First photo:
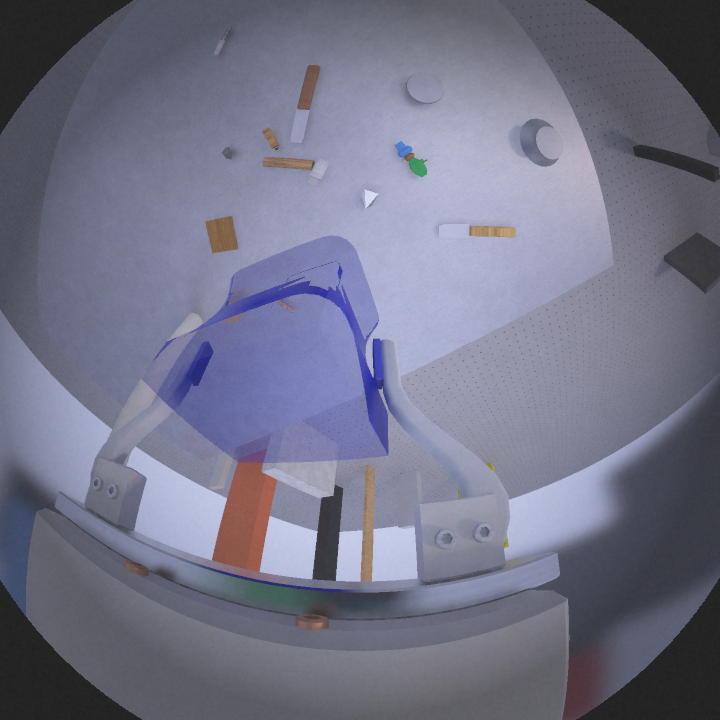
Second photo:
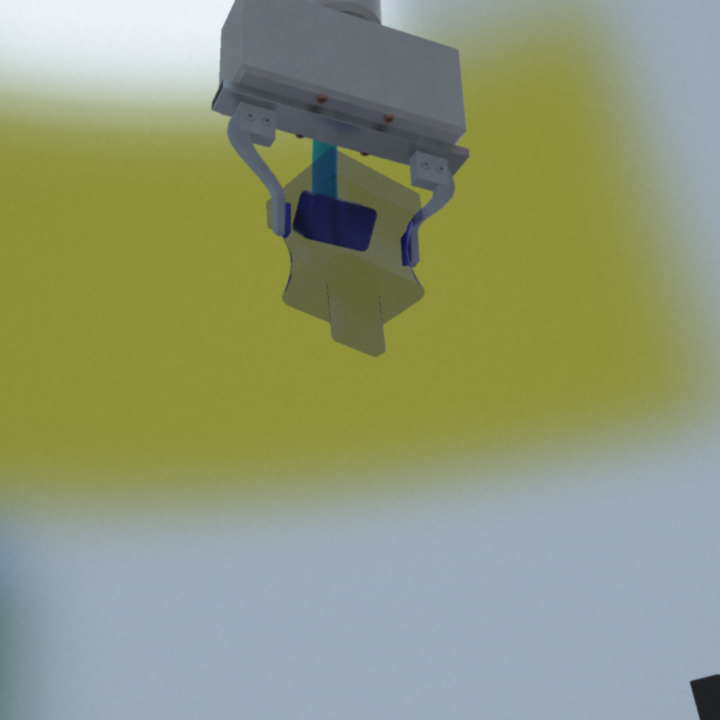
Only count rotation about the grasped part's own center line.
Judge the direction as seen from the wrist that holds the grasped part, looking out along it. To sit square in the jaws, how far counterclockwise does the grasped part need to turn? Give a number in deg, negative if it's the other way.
-18

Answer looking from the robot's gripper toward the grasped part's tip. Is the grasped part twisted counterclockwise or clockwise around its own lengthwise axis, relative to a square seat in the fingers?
counterclockwise

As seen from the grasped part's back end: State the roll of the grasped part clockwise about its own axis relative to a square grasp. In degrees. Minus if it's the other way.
-18
